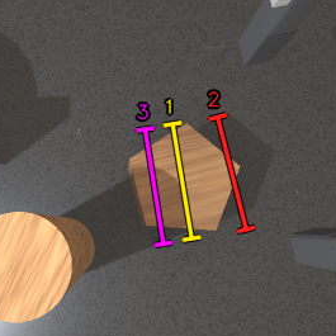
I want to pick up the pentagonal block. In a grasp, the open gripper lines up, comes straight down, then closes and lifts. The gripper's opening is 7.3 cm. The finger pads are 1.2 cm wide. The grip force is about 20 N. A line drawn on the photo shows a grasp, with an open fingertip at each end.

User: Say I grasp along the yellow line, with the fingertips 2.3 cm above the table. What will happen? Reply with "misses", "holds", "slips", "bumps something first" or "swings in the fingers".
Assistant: holds
